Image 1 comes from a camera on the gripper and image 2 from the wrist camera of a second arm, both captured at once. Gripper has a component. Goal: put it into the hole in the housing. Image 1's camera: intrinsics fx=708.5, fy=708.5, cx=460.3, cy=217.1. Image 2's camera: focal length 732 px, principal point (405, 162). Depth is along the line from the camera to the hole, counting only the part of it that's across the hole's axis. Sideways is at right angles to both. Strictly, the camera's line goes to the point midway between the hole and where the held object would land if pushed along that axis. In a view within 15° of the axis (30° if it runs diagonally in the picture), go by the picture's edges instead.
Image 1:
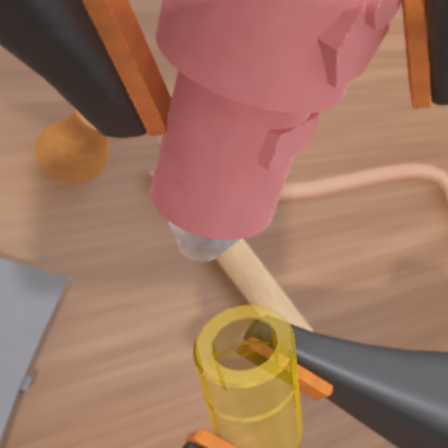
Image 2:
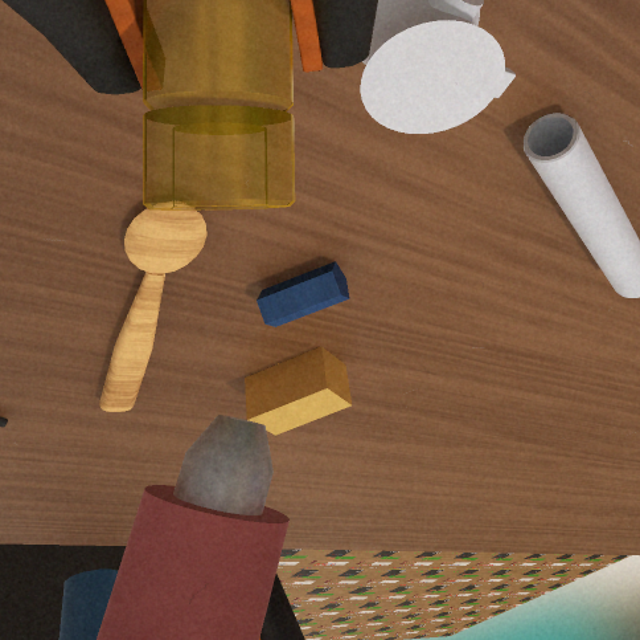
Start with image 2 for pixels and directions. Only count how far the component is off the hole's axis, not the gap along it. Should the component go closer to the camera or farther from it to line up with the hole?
Closer

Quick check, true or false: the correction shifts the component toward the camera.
True

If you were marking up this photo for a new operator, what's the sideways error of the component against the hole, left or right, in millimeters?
Right, 1.5 mm

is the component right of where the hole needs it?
yes

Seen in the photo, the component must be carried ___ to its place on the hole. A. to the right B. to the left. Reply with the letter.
B

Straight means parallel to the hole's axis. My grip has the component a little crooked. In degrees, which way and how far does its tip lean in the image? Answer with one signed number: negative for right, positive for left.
-17.5°

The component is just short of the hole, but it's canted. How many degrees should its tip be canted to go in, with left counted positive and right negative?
+17.5°

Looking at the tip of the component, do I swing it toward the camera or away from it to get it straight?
Toward

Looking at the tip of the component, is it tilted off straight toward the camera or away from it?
Away
